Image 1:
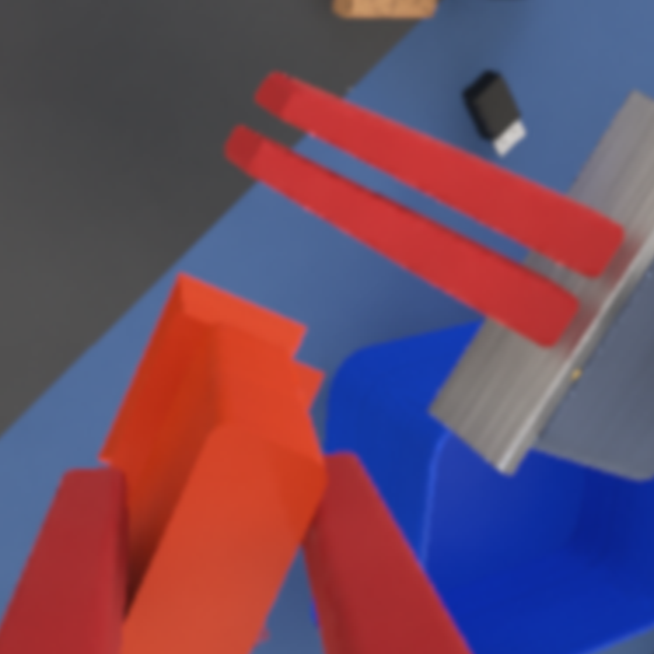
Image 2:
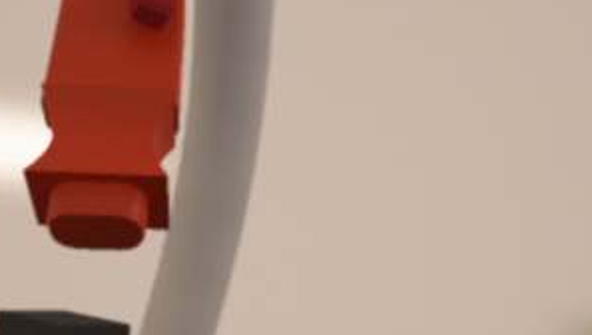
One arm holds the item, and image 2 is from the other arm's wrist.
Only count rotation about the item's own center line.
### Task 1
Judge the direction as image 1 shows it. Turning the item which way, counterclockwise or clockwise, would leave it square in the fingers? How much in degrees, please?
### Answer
27° counterclockwise
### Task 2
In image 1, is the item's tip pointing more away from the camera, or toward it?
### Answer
Away
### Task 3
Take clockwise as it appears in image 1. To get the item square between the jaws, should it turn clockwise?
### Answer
No
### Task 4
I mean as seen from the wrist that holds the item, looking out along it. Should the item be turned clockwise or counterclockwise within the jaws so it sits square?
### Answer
Counterclockwise
